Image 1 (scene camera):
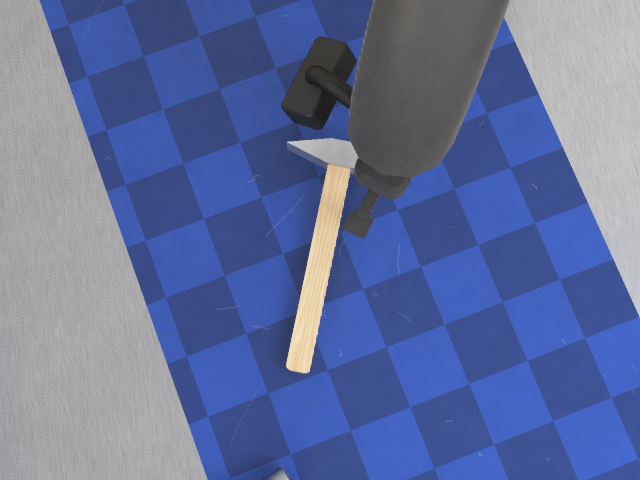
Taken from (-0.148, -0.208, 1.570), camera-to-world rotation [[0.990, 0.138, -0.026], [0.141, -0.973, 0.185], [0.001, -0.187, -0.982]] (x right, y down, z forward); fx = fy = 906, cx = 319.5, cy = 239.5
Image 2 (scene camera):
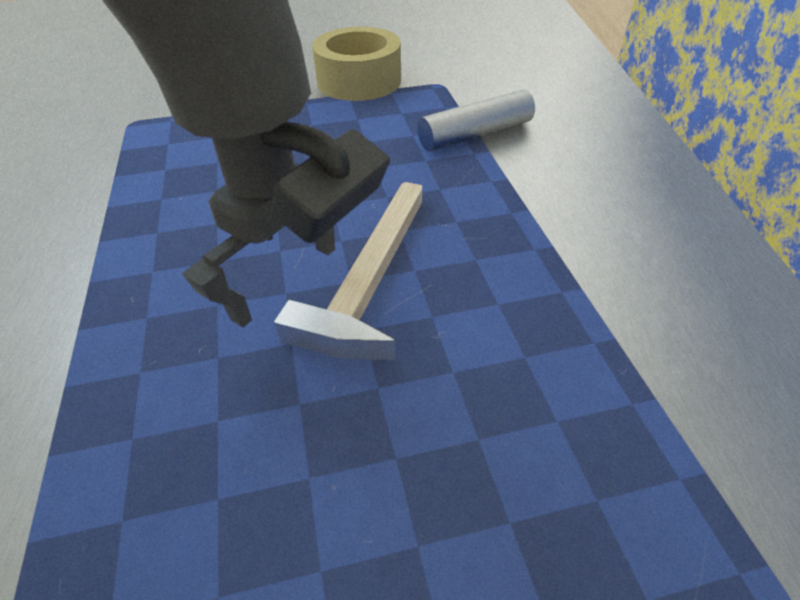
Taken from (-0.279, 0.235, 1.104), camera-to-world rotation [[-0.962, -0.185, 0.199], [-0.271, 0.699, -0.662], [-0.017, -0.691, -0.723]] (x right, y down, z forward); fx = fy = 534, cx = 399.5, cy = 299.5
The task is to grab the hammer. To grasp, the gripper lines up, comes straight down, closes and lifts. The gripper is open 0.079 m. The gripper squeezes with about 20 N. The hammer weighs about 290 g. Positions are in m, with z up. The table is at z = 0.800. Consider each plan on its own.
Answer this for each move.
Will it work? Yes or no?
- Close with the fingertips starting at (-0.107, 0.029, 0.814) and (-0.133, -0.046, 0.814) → No
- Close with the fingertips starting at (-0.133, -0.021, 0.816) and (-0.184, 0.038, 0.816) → Yes
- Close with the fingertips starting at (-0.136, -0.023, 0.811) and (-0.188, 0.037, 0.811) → Yes
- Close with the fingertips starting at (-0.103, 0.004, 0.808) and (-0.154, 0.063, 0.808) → No
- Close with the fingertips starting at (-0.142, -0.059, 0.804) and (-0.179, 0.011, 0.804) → No
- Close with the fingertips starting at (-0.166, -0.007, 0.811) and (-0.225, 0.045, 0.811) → No
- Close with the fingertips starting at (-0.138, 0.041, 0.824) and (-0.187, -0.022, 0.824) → No
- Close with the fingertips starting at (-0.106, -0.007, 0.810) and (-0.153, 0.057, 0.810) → No
